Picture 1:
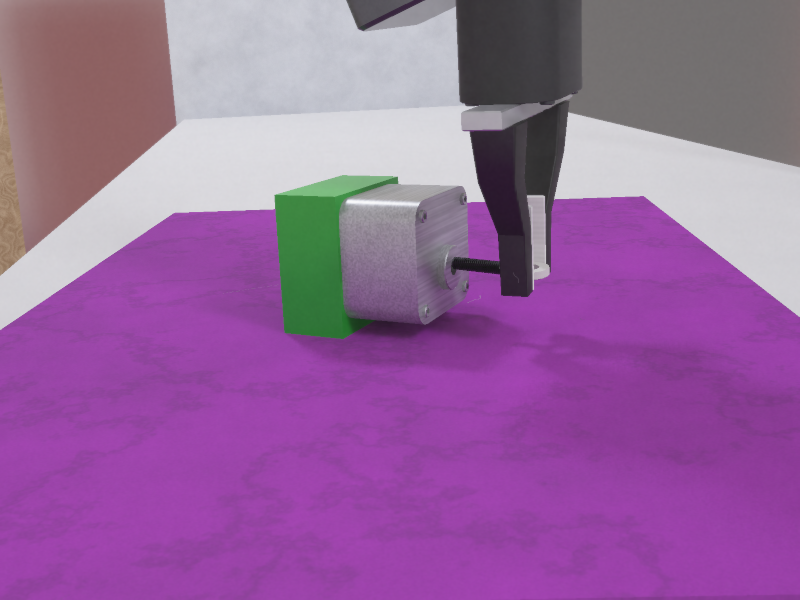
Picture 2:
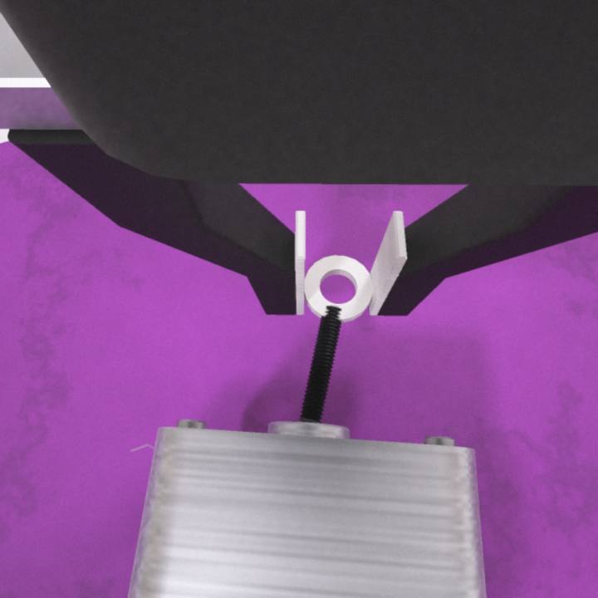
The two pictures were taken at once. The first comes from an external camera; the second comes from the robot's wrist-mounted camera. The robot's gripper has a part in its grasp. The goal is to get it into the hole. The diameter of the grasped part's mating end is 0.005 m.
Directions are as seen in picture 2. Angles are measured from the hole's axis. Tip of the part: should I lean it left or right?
Right.
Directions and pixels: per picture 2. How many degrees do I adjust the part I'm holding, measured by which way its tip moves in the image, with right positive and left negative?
9.0°
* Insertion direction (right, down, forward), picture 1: [-0.90, -0.07, 0.42]
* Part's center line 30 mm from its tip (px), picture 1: (525, 270)
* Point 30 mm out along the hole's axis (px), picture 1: (529, 272)
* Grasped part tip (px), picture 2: (309, 422)
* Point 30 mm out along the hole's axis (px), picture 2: (316, 293)
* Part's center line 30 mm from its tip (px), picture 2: (337, 291)
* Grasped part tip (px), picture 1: (454, 262)
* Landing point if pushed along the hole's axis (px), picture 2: (309, 424)
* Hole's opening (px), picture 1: (453, 267)
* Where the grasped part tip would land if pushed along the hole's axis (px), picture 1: (453, 262)
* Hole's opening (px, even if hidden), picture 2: (309, 425)
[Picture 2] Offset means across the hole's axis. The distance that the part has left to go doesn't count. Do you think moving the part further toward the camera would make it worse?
Yes
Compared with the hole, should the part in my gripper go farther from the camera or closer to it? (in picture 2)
It should go farther from the camera.
